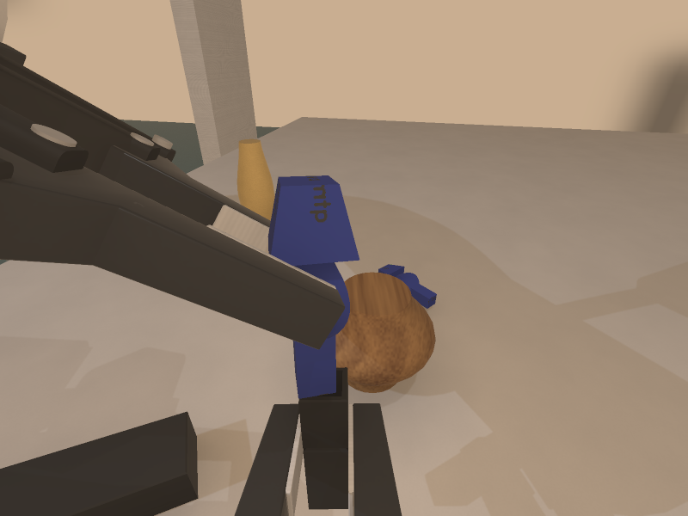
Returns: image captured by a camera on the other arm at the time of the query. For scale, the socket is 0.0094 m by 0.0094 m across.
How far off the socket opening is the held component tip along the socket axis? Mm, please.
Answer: 4.1 mm
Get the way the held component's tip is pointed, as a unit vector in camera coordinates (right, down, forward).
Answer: [0.00, 0.93, 0.36]
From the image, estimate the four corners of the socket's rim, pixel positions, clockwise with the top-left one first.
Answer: (308, 370), (342, 370), (341, 396), (304, 396)
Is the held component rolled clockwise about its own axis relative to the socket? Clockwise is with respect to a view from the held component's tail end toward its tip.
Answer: no
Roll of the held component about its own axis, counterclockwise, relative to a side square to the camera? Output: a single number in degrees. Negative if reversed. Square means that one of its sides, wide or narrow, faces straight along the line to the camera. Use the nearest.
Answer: 6.2
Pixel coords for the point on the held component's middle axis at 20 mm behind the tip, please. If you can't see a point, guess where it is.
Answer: (312, 313)
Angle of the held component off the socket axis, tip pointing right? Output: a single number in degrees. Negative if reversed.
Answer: -1.2
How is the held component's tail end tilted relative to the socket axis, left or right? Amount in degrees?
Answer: 1.2° right
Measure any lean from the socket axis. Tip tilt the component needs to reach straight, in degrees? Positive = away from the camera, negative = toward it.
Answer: +1.9°
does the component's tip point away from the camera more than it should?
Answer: no
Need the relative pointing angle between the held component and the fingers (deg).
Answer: 57.9
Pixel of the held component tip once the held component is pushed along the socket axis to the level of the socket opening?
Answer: (315, 395)
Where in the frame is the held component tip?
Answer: (315, 383)
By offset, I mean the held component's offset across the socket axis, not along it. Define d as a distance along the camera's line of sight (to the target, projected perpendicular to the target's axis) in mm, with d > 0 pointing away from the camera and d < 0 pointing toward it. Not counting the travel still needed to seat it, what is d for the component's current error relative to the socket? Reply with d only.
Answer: -4.0
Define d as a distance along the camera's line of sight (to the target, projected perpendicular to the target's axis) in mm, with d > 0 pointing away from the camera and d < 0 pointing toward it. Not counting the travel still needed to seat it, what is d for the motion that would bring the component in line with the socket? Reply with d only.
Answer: 4.0
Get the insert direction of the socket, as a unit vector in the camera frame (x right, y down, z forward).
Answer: [0.01, 0.92, 0.40]
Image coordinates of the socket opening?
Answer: (324, 382)
